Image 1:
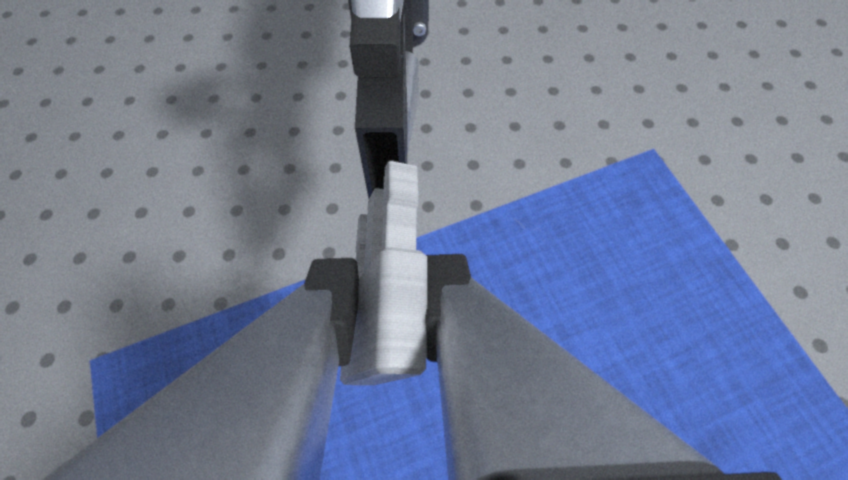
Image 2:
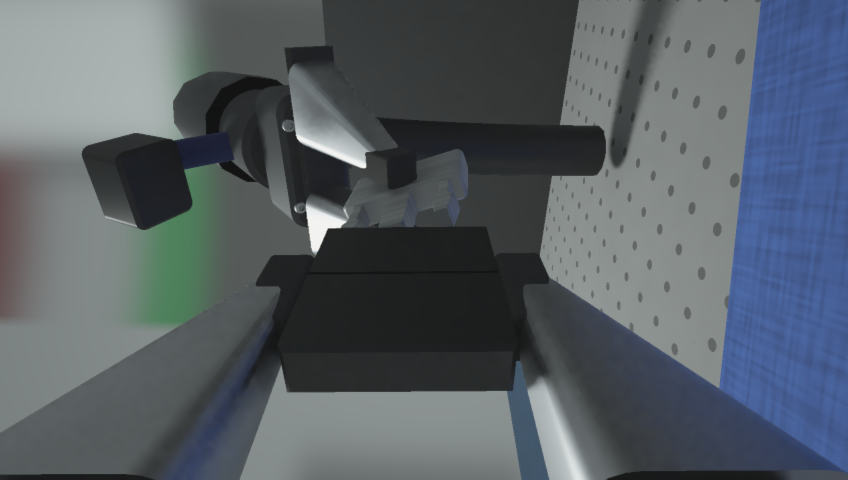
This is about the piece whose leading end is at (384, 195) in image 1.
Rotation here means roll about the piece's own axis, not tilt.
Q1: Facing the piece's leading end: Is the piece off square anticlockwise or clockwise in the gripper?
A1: Anticlockwise
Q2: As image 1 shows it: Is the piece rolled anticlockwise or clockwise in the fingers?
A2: Clockwise
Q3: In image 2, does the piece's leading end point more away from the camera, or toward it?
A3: Toward
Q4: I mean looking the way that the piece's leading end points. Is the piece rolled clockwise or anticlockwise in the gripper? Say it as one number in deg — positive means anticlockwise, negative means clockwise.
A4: -18.7
